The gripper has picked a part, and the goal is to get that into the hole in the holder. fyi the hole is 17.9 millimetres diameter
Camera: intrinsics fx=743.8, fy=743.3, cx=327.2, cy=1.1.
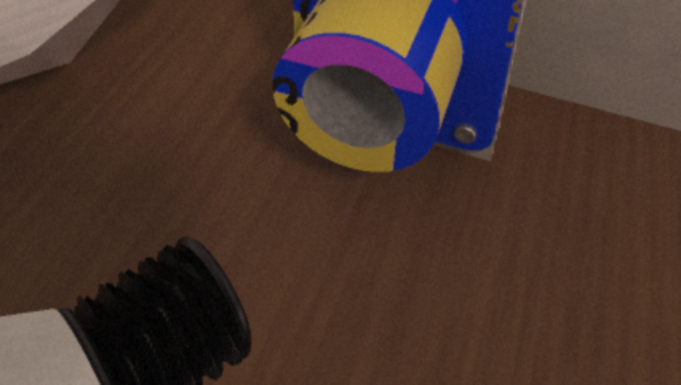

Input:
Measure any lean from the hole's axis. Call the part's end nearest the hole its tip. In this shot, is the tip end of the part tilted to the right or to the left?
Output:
It's tilted to the right.
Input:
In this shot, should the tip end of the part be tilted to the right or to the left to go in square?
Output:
It should be tilted to the left.
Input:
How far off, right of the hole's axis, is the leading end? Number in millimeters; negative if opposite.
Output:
-4.8
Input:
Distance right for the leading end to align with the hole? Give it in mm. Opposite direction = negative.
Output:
4.8
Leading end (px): [216, 294]
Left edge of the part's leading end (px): [184, 242]
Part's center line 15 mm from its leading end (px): [103, 368]
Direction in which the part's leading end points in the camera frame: [0.77, -0.34, 0.54]
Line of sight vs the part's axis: 74.5°
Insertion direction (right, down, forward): [0.35, -0.54, 0.77]
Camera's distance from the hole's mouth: 12.4 cm
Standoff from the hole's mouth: 40.1 mm
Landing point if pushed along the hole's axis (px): [328, 90]
